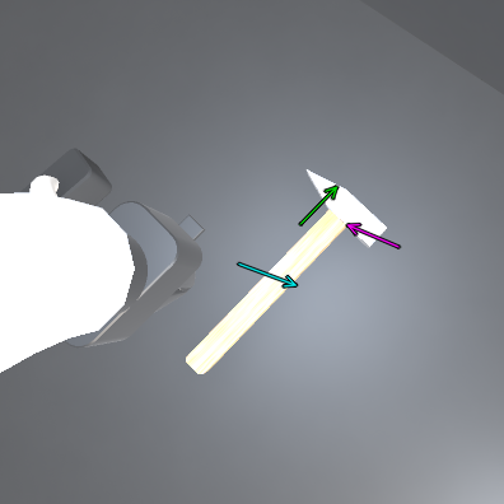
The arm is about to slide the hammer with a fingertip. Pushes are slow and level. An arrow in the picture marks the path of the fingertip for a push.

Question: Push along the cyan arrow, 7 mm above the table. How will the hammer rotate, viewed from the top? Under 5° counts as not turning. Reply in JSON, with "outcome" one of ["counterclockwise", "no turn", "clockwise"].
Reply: {"outcome": "counterclockwise"}

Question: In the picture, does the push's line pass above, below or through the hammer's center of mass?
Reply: Below it

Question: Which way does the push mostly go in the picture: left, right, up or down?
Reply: right

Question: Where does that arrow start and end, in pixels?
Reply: From (238, 263) to (295, 284)
